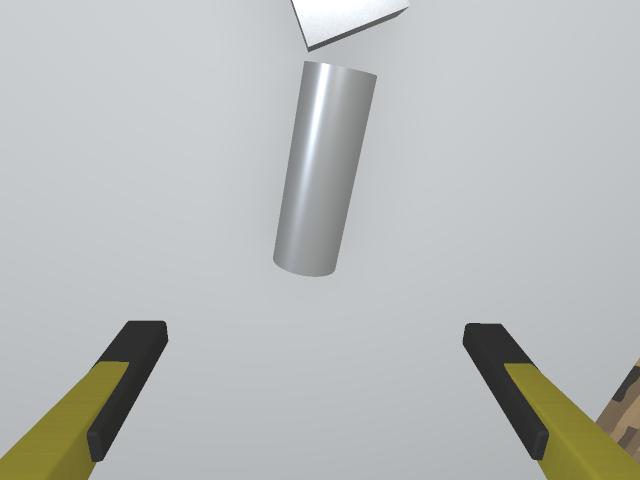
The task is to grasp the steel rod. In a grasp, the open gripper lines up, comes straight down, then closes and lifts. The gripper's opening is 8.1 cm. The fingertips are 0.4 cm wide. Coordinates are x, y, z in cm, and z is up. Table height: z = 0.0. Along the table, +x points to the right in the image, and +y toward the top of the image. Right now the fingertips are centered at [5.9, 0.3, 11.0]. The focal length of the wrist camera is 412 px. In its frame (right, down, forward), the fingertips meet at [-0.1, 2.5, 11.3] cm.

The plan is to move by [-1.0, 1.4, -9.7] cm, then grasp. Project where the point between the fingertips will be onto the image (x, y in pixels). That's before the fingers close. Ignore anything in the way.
[292, 197]

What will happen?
It's held firmly, and lifts cleanly.

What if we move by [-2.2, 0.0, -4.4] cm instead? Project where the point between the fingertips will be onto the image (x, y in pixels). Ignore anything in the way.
[256, 267]

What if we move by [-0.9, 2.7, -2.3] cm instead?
[285, 213]

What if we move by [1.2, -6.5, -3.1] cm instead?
[346, 429]

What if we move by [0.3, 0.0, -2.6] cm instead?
[325, 289]

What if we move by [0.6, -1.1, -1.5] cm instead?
[334, 336]

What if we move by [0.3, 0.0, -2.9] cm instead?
[323, 284]

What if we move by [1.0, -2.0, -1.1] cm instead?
[349, 366]

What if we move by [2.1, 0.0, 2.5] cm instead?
[415, 395]
